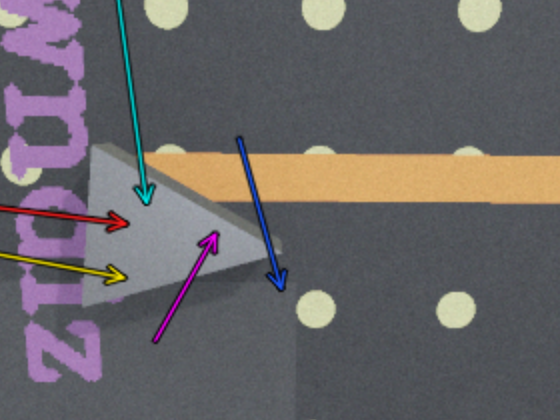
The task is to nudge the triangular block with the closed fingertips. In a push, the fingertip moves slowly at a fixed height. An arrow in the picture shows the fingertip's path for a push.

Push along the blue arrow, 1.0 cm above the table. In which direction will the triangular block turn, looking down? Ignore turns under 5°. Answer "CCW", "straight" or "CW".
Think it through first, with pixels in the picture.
The push goes from (239, 138) to (281, 288).
In the picture, it goes mostly down.
The center of mass is at (158, 230).
The push's line passes right of the center of mass.
Pushing down, right of the center of mass, turns it clockwise.
Answer: CW
